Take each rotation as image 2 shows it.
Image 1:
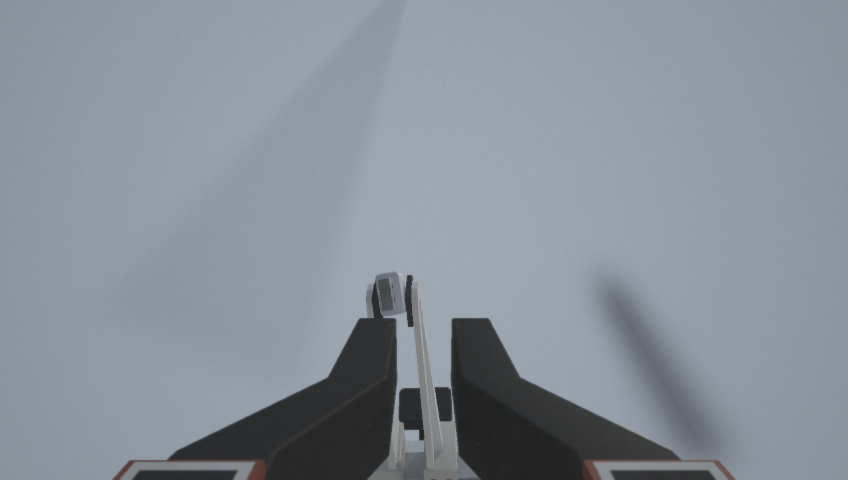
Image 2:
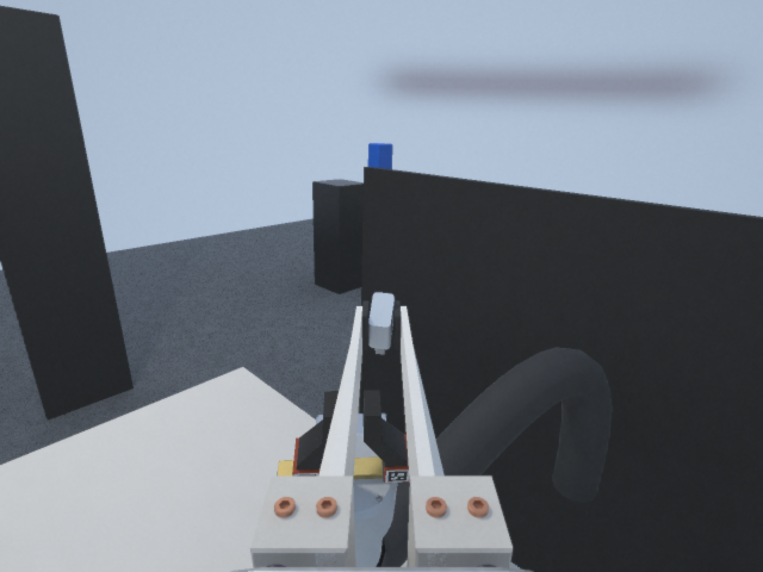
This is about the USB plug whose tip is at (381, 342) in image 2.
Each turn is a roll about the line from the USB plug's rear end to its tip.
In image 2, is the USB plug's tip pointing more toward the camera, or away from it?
Away
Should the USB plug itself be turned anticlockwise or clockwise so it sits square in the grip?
Anticlockwise
